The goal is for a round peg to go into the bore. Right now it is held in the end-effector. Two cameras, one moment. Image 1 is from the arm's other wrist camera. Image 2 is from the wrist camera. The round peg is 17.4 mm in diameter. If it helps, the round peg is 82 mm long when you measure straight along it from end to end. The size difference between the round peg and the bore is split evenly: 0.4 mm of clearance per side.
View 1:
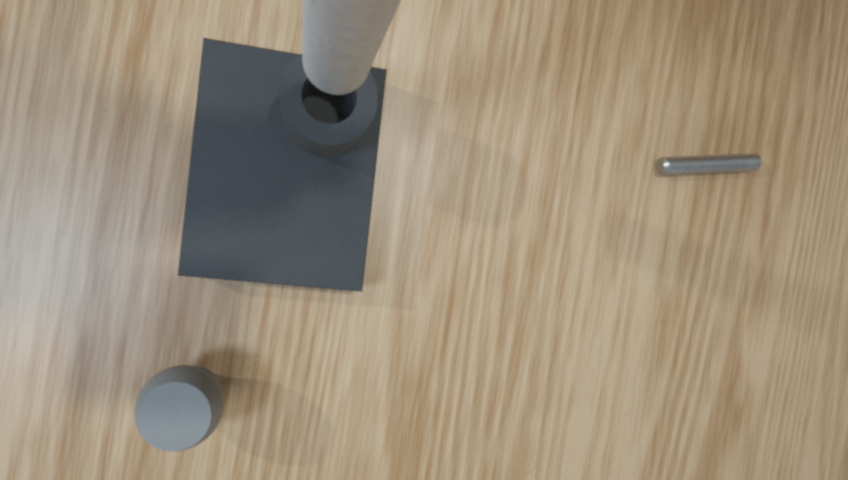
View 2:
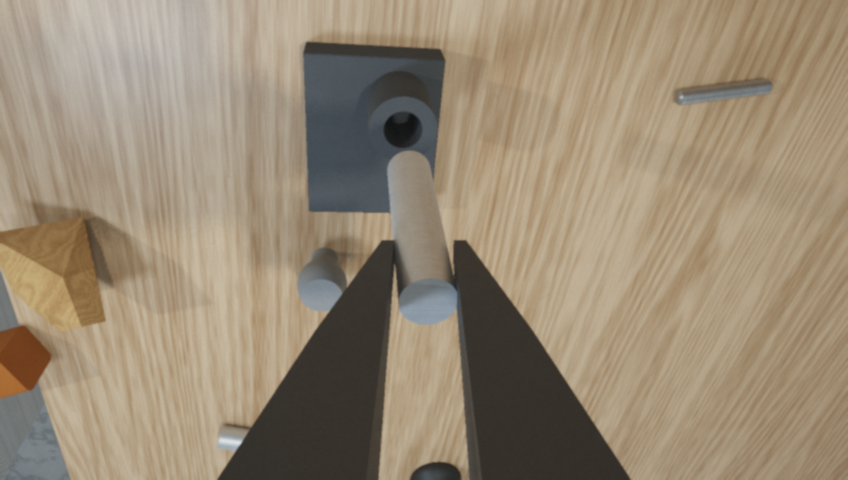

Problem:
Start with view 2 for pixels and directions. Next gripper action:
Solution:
It's lined up and straight, so push it straight in.
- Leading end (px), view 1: [336, 61]
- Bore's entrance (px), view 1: [329, 96]
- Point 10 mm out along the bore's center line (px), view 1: [331, 89]
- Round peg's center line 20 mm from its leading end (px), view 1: [341, 37]
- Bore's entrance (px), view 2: [403, 130]
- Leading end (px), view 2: [408, 170]
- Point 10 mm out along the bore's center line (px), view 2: [404, 139]
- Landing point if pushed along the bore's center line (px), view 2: [402, 129]
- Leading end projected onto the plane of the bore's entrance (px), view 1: [328, 95]
